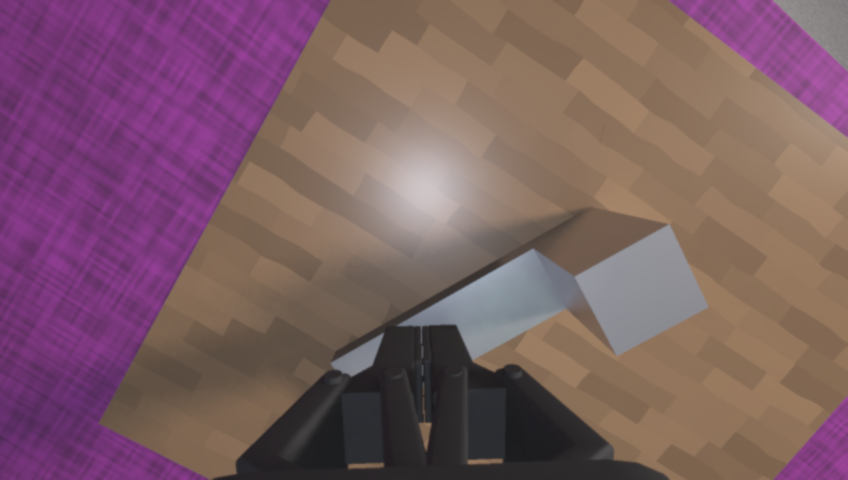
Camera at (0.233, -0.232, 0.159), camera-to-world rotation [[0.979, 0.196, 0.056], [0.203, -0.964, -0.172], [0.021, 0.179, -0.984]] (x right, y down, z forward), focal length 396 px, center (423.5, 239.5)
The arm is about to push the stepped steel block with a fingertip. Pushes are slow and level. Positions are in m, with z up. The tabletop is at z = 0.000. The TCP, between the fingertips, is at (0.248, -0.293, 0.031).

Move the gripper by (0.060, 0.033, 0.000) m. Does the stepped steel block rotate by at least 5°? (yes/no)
no
